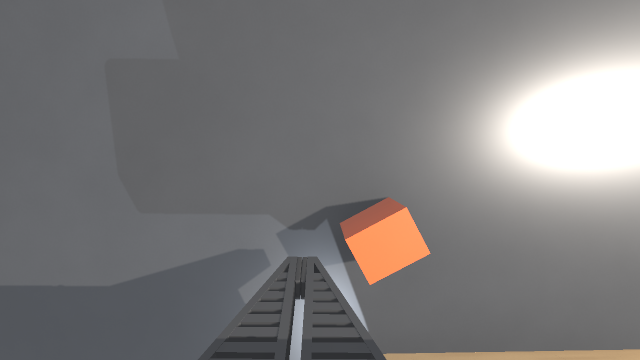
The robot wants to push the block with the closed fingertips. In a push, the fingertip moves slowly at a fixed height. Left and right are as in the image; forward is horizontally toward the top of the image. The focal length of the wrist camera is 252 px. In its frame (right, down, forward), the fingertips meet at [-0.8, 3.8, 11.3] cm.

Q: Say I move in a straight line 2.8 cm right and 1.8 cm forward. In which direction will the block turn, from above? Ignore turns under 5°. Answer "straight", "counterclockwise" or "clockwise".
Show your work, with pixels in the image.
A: The push goes from [302, 265] to [365, 225].
In the image, it goes mostly right.
The center of mass is at [380, 236]. Projected to the push's height, it's at [384, 242].
The push's line passes above the center of mass.
Pushing right, above the center of mass, turns it clockwise.
Answer: clockwise

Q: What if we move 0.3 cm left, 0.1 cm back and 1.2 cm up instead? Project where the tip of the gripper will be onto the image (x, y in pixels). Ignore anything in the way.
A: [293, 280]

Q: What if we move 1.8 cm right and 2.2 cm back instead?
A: [341, 311]

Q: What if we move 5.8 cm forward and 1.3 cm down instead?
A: [303, 136]

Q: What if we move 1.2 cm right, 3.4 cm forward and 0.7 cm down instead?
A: [328, 188]
